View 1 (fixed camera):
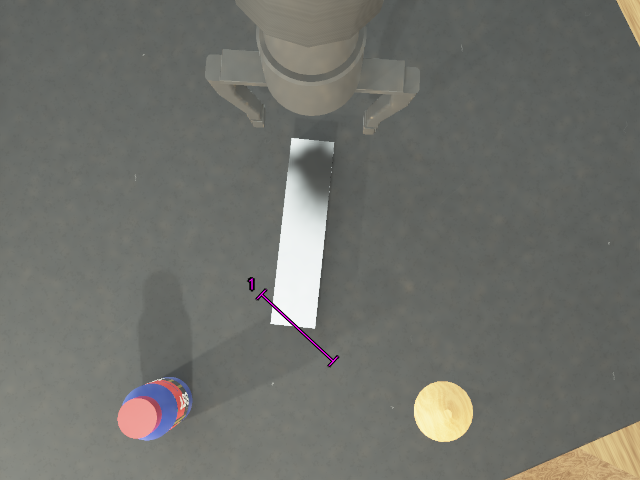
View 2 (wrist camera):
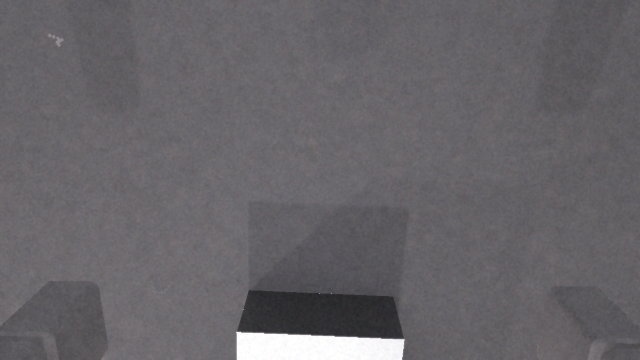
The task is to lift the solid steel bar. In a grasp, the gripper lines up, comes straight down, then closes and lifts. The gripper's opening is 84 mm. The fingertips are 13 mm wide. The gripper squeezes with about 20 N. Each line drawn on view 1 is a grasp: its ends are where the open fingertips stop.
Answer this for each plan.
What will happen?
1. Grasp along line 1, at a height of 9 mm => It slips out as the fingers close.
